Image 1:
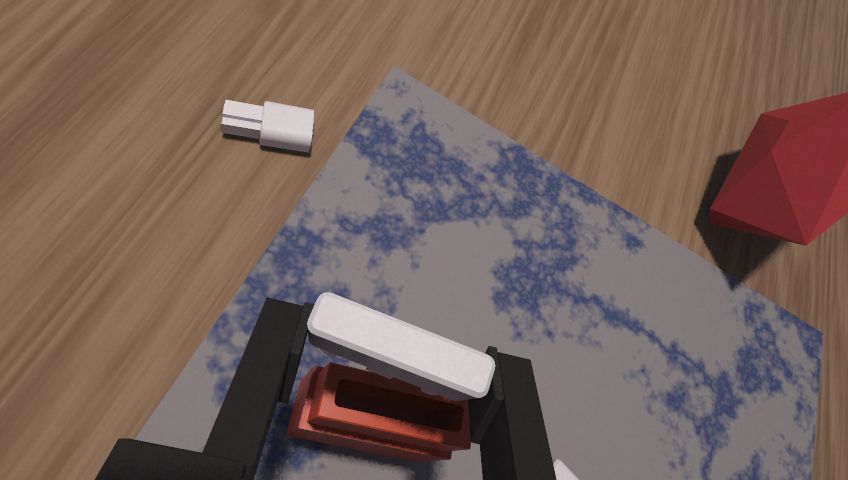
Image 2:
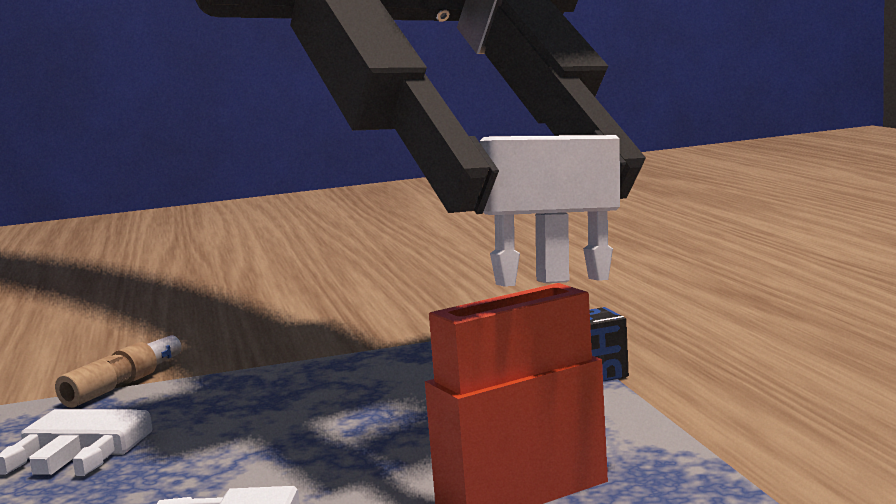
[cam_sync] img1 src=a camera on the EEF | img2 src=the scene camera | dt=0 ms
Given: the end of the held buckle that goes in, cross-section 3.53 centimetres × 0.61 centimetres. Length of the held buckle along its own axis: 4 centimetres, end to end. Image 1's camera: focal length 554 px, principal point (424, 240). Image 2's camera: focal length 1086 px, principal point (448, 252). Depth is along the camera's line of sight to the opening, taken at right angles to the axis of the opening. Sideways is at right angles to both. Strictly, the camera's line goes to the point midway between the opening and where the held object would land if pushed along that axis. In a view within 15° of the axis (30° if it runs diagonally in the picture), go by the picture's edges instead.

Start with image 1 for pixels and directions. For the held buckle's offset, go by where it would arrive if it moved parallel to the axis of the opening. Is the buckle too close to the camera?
Yes.
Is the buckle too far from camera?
No
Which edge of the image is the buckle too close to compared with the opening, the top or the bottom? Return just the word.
top
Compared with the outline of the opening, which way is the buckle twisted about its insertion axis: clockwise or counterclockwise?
It's twisted clockwise.
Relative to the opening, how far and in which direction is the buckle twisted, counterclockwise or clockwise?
It's twisted 9° clockwise.
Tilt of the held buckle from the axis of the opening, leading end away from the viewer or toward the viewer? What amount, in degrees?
Away, 9 deg
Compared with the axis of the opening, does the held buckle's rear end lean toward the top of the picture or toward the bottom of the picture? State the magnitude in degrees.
0 deg
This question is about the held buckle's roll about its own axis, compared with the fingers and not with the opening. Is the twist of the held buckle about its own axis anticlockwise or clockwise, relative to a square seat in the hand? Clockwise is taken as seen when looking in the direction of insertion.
Clockwise
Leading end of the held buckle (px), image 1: (381, 363)
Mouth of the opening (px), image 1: (401, 405)
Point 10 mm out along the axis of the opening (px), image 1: (411, 402)
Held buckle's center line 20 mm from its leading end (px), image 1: (391, 355)
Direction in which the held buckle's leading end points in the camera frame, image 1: [-0.18, 0.31, 0.93]
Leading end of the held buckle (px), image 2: (552, 282)
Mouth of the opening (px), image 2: (509, 301)
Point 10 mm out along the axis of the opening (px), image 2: (507, 266)
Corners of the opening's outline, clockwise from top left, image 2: (446, 311), (555, 286), (570, 291), (459, 317)
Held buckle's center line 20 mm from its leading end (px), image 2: (551, 209)
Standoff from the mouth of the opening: 5.5 mm
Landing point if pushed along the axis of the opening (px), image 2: (553, 301)
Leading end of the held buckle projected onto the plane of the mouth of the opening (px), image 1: (377, 367)
